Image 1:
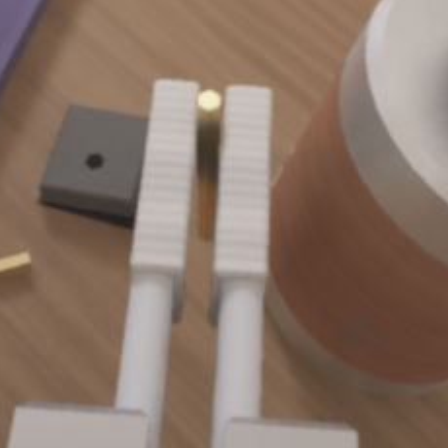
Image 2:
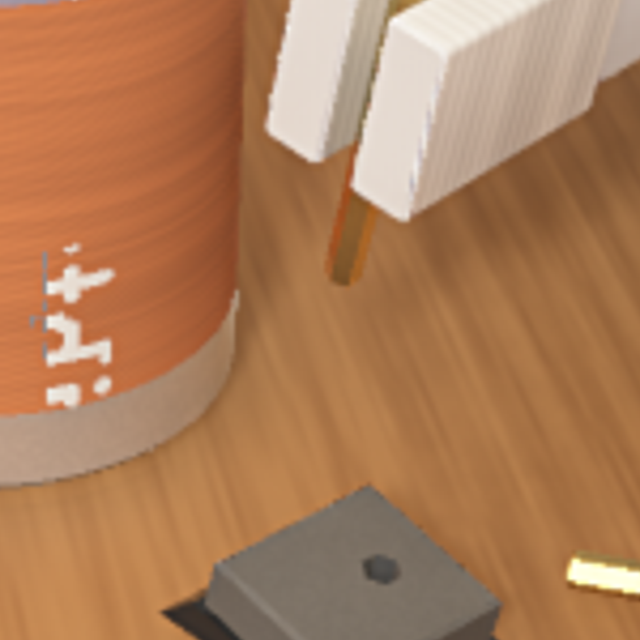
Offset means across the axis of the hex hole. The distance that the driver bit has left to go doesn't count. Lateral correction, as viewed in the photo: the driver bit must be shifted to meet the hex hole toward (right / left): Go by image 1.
Left
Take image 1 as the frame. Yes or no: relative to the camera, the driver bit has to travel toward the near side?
No
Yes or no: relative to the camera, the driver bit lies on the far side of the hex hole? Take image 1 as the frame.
No
